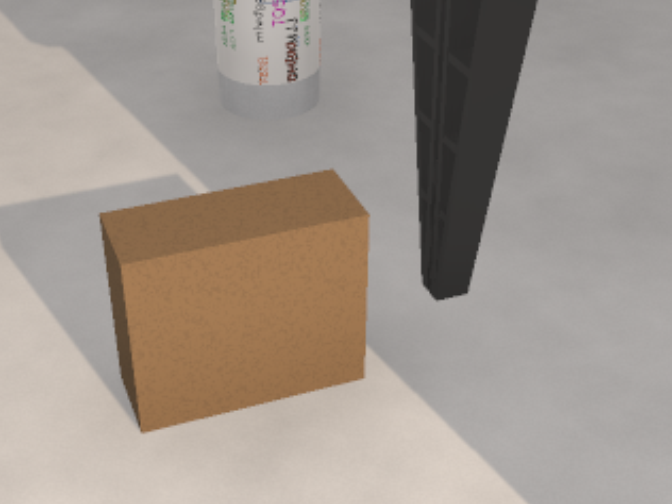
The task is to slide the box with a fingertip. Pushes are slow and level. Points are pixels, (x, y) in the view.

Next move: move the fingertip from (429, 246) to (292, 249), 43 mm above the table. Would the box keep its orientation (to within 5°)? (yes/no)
yes
